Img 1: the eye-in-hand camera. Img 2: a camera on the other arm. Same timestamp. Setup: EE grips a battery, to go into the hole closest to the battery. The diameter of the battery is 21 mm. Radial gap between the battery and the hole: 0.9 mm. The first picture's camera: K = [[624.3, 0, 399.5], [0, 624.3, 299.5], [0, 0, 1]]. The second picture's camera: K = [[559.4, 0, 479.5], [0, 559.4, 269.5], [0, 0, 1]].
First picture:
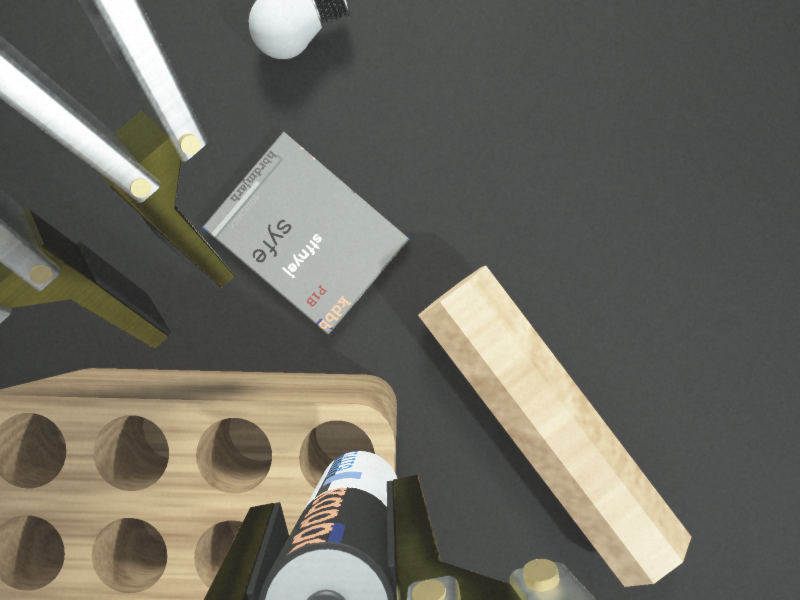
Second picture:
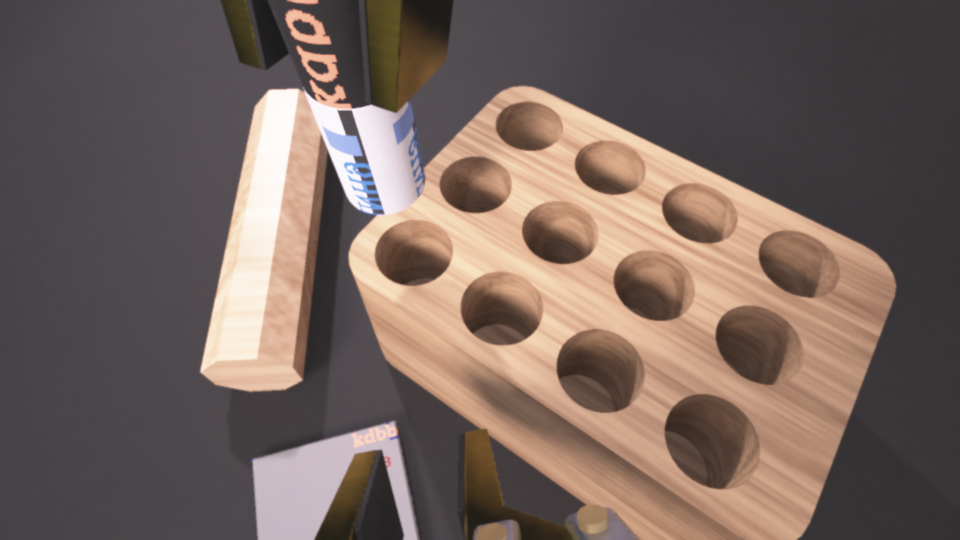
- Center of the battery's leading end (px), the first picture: (359, 491)
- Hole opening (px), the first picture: (337, 458)
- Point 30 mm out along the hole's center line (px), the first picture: (324, 490)
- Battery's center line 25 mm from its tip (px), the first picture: (351, 520)
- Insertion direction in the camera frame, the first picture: [0.00, -0.01, 1.00]
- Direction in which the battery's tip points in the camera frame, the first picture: [0.01, 0.04, 1.00]
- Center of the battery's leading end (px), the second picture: (385, 181)
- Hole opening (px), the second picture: (413, 251)
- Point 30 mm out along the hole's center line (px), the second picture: (402, 186)
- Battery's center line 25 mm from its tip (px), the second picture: (365, 113)
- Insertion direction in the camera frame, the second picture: [-0.01, 0.51, 0.86]
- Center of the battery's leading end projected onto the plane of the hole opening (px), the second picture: (396, 232)
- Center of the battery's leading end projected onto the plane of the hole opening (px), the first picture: (365, 466)
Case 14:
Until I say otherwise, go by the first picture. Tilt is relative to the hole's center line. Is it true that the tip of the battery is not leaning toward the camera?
Yes
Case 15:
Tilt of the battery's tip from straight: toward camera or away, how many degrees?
Away, 3°
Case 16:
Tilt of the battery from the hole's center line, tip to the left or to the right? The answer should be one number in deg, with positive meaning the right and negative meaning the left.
1
